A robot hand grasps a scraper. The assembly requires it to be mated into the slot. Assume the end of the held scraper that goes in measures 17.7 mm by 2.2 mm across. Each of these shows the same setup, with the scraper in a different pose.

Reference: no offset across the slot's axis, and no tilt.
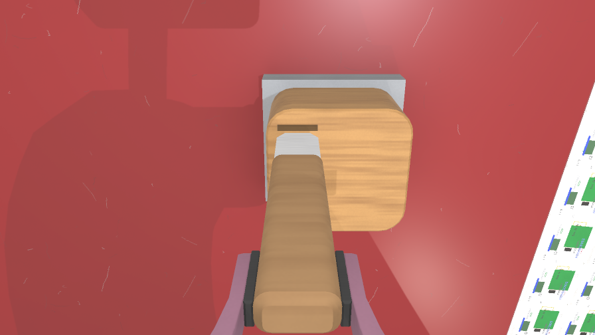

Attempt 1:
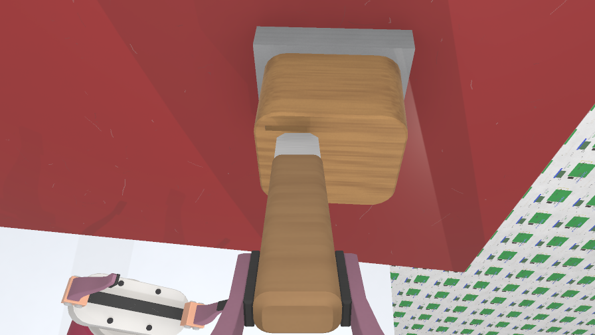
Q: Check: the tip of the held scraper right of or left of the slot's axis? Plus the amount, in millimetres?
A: 5.3 mm right
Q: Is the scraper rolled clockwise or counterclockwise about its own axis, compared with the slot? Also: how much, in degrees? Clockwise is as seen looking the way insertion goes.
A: 0°
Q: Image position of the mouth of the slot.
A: [285, 128]
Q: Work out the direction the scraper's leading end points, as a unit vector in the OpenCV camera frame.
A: [0.00, -0.39, 0.92]
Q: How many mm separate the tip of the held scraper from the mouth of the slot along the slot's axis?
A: 0.8 mm

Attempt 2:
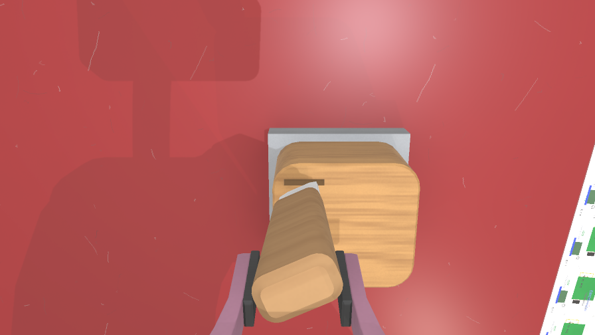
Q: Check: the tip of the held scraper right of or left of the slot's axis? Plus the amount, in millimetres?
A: 2.5 mm left
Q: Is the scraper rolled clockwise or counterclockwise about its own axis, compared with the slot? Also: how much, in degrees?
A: 24° counterclockwise
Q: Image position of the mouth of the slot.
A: [304, 182]
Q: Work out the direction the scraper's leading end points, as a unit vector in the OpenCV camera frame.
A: [0.01, -0.13, 0.99]
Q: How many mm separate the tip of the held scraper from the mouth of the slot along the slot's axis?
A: 1.5 mm

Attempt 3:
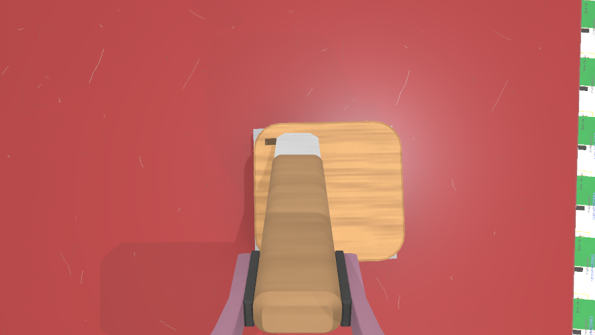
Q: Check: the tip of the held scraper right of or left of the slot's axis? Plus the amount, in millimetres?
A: 5.8 mm right
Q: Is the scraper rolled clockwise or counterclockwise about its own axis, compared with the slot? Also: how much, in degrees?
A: 1° clockwise
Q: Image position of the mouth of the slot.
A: [285, 141]
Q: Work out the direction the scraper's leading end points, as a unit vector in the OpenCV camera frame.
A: [0.00, -0.39, 0.92]
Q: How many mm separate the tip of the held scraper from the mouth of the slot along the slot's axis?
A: Can't tell exactly when looking along the axis: roughly 0 to 14 mm. A look from the side would help.

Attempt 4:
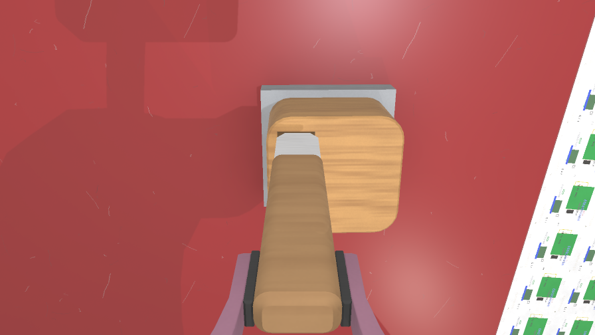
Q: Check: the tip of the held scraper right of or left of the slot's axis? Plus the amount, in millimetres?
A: 0.7 mm right
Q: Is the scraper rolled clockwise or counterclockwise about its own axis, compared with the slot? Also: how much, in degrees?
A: 0°
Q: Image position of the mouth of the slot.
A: [296, 134]
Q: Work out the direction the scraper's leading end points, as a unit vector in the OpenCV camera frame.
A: [0.00, -0.39, 0.92]
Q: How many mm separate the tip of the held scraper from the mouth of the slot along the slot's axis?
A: 20.3 mm

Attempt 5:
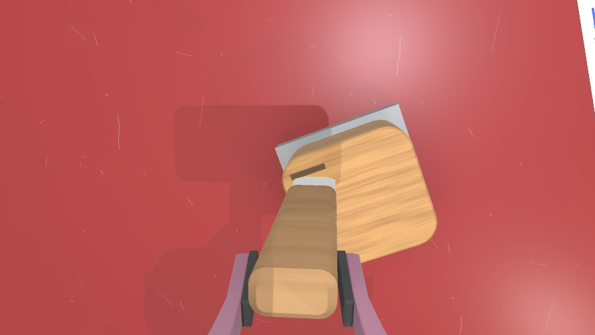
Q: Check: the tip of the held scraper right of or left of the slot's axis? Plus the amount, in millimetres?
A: 5.0 mm right
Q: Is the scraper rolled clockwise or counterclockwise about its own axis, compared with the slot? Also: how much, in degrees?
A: 21° clockwise
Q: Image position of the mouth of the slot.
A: [307, 171]
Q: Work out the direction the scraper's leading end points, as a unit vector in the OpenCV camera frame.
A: [0.08, -0.18, 0.98]
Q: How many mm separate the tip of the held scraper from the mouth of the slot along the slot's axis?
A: Can't tell exactly when looking along the axis: roughly 6 to 30 mm. A look from the side would help.
